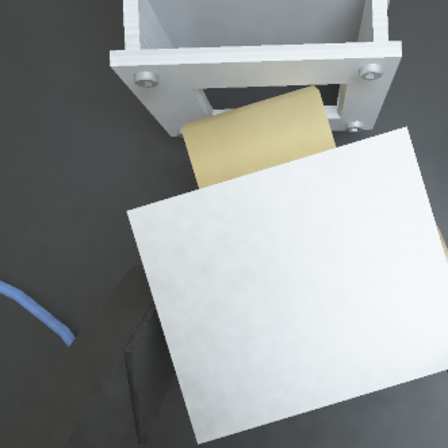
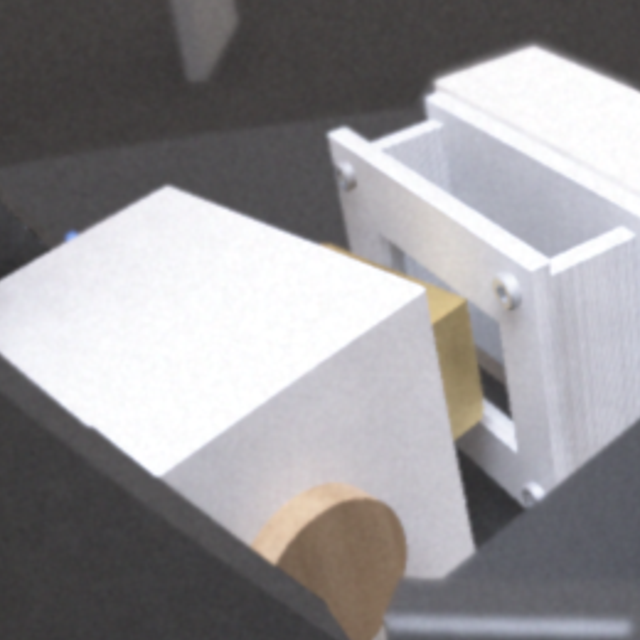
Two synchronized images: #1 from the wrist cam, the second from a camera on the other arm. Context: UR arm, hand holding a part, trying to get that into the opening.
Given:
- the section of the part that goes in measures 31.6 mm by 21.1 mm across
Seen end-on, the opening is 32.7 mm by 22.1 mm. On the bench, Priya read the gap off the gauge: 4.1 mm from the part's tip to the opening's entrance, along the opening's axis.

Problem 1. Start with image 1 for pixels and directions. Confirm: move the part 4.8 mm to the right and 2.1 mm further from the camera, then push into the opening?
Not yet. Swing the part's rear end 14.4 degrees to the left, pivoting on its tip. Then make that move, and guide it straight in.
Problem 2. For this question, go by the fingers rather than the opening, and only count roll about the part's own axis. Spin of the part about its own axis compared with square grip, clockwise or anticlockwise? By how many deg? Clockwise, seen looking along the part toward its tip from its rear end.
0.1 degrees anticlockwise
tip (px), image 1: (253, 119)
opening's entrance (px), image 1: (272, 104)
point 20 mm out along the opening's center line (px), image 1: (276, 186)
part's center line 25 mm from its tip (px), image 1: (283, 219)
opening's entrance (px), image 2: (445, 339)
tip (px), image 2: (405, 325)
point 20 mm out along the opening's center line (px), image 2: (333, 394)
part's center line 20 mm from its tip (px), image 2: (311, 391)
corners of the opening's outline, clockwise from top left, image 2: (382, 239), (496, 325), (513, 445), (403, 351)
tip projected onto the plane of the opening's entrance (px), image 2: (427, 314)
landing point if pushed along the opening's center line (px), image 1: (252, 102)
